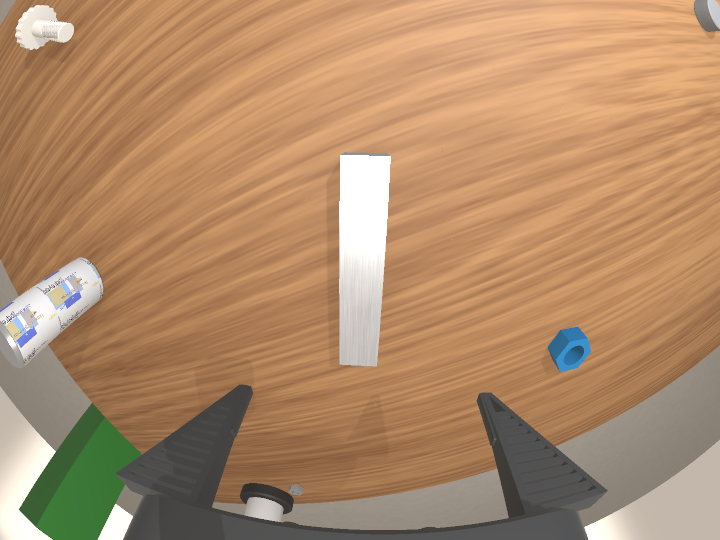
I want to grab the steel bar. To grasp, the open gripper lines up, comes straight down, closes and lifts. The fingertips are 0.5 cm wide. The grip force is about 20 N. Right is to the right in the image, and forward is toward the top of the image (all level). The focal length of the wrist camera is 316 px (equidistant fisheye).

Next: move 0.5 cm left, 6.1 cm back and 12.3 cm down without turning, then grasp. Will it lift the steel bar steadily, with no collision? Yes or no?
No

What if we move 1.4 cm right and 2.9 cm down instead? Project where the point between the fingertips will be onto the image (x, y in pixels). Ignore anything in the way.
(393, 355)

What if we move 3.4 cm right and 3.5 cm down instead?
(431, 348)
